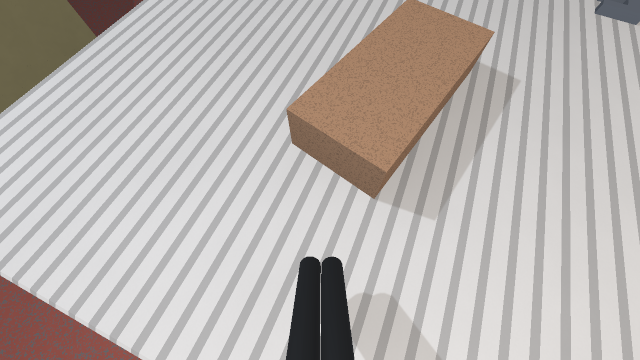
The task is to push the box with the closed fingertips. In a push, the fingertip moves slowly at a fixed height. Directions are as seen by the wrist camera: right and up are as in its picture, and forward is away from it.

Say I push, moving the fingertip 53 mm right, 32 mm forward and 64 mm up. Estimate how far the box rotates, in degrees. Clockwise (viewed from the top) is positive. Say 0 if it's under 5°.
-13

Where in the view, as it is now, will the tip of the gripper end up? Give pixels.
[421, 131]

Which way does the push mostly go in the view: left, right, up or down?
up

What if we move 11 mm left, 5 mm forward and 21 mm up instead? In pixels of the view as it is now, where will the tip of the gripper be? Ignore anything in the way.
[294, 221]

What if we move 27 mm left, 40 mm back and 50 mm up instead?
[212, 131]
